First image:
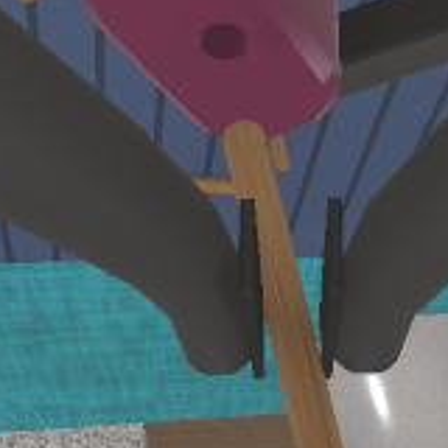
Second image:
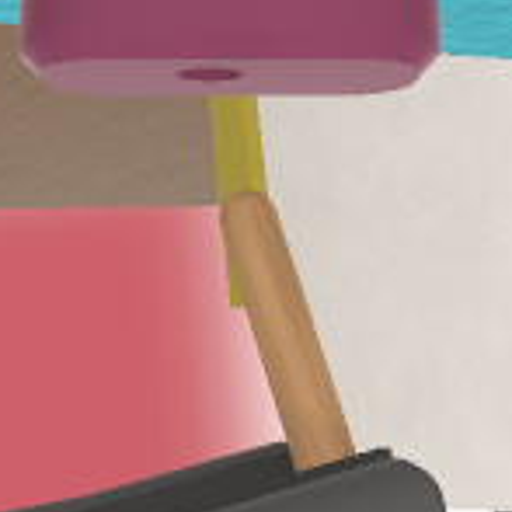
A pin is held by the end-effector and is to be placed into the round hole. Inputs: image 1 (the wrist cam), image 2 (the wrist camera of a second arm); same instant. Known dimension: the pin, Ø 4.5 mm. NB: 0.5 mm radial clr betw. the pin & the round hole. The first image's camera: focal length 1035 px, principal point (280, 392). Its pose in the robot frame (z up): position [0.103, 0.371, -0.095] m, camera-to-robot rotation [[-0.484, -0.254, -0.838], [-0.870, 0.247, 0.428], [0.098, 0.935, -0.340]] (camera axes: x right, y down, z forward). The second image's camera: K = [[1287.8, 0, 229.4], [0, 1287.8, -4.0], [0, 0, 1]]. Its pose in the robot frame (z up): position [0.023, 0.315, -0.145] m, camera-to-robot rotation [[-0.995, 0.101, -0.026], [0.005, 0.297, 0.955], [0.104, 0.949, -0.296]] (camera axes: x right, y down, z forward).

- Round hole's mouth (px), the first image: (223, 42)
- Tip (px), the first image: (240, 122)
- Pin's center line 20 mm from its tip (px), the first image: (283, 300)
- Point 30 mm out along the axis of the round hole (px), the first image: (218, 285)
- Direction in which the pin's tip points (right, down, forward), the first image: [-0.23, -0.96, 0.18]
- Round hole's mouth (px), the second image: (210, 74)
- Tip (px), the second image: (240, 192)
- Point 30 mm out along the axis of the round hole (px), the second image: (208, 475)
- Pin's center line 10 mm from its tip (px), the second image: (280, 319)
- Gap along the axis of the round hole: 9.4 mm
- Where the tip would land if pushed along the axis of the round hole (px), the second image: (239, 72)
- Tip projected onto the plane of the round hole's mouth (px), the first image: (241, 53)
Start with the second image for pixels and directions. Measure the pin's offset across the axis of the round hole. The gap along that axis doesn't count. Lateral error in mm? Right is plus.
2.4 mm
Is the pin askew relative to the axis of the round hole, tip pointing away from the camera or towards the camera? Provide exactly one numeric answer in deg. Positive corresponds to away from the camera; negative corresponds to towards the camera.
6
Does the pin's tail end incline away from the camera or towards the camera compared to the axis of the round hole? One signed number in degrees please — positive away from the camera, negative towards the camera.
-6
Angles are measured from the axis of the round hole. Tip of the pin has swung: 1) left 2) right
1
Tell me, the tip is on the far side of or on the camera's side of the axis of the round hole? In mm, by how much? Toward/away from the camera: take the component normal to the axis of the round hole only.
0.7 mm to the camera's side
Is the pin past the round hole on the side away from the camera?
No
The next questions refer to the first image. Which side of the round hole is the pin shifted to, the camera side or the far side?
The far side, 1.6 mm.
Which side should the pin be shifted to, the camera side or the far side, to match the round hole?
The camera side, 1.6 mm.
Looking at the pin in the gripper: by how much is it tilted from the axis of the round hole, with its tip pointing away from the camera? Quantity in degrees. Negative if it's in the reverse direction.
-12
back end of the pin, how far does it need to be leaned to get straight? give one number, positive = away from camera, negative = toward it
-12°
